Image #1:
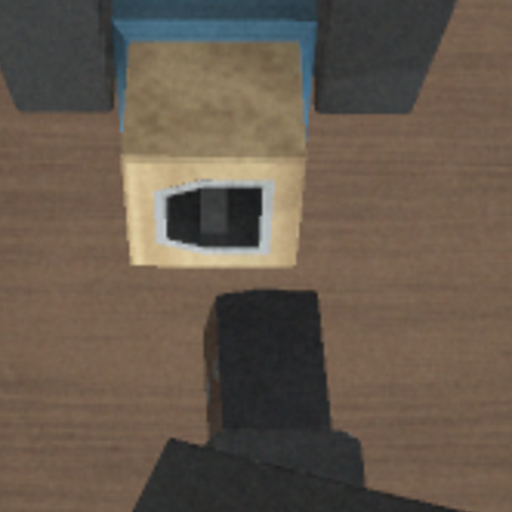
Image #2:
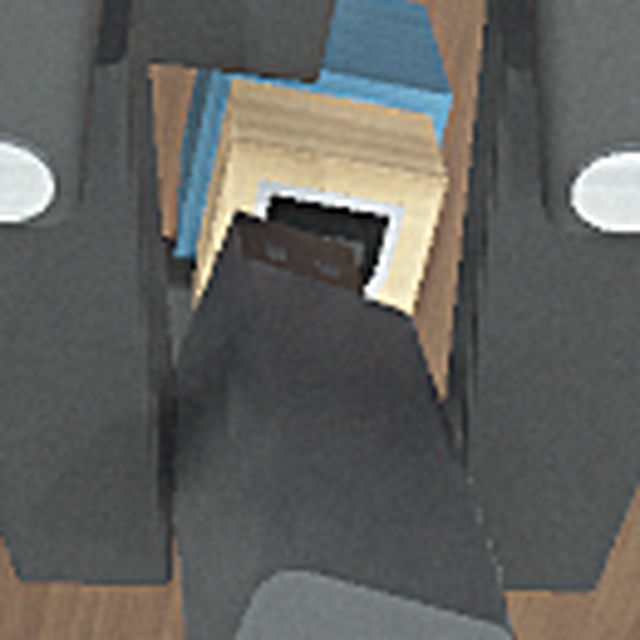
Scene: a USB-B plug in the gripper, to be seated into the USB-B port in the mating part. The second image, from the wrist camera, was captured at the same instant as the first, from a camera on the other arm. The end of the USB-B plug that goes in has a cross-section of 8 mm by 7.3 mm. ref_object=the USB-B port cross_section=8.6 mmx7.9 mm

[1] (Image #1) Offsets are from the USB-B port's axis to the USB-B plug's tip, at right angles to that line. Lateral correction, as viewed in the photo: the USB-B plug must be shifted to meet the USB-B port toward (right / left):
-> Left
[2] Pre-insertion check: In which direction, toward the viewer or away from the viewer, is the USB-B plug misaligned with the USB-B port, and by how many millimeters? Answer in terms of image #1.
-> Toward the viewer, 4.2 mm
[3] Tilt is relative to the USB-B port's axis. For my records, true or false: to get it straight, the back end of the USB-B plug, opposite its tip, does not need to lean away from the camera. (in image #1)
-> True
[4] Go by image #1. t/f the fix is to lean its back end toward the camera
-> true
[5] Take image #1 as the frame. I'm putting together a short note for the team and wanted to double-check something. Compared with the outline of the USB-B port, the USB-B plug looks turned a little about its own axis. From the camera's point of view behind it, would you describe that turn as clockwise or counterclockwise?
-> Clockwise
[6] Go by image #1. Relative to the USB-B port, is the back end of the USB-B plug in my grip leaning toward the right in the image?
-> Yes
